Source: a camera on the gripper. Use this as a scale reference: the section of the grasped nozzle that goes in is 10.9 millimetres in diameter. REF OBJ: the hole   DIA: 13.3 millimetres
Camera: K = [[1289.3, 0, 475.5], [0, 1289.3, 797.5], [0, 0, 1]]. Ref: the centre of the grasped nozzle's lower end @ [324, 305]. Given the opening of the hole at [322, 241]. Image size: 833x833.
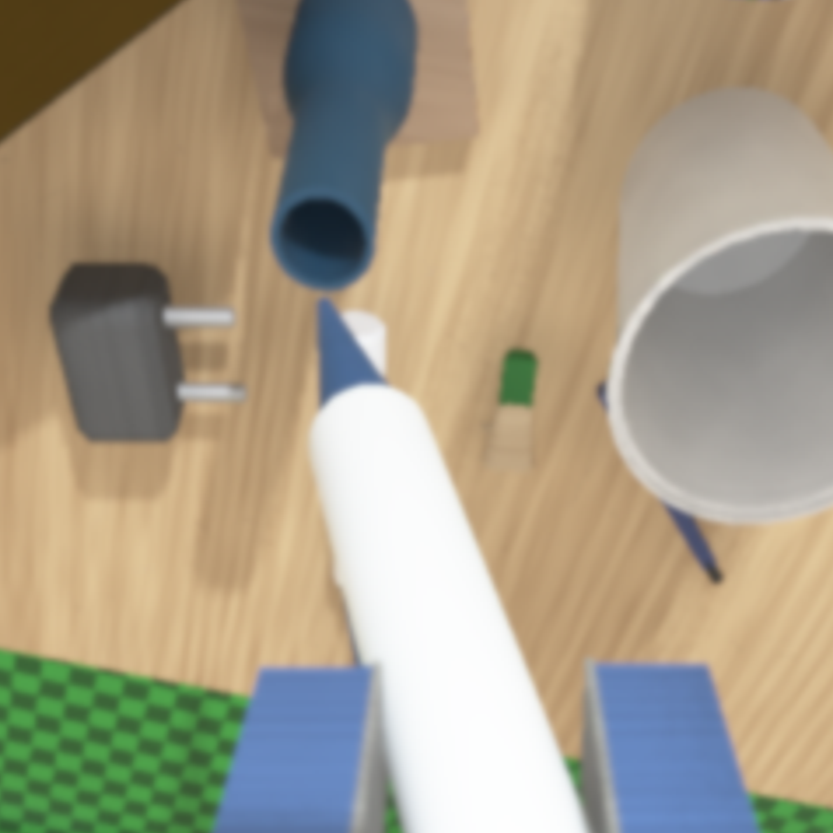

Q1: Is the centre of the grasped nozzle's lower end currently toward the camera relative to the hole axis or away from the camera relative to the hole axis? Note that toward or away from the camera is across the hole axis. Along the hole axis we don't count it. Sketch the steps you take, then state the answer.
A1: Tip at [324, 305], hole at [322, 241]
Gap along the axis ≈ 27.1 mm
Pushed straight in, it lands at [338, 213]
Its miss has a component of 30.7 px toward the camera
Scale that way ≈ 6.51 px/mm
Offset = 30.7 / 6.51 = 4.7 mm
Answer: toward

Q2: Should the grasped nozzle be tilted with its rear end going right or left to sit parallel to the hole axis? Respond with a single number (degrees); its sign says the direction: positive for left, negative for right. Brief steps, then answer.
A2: Tip at [324, 305]
50 mm back along its center line: [383, 487]
If it were straight, that would be at [290, 536]
The difference has a component of 83.0 px right
At about 9.34 px/mm, that's 83.0 / 9.34 = 8.9 mm
Its rear end leans asin(8.9 / 50) = 10° that way, so its tip points left
Answer: +10

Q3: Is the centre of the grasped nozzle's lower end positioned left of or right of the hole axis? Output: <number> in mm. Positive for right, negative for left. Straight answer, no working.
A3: +1.6

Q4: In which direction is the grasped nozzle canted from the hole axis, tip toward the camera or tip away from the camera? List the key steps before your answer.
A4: Tip at [324, 305]
50 mm back along its center line: [383, 487]
If it were straight, that would be at [290, 536]
The difference has a component of 57.7 px toward the camera
At about 7.54 px/mm, that's 57.7 / 7.54 = 7.7 mm
Its rear end leans asin(7.7 / 50) = 9° that way, so its tip points away from the camera
Answer: away

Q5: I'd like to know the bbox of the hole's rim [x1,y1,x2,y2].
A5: [279, 196, 366, 282]

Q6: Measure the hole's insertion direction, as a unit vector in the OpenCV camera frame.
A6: [0.00, -0.76, 0.66]

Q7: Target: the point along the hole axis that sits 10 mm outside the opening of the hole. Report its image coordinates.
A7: [317, 273]

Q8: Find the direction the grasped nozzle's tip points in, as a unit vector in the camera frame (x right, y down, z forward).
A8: [-0.21, -0.66, 0.72]
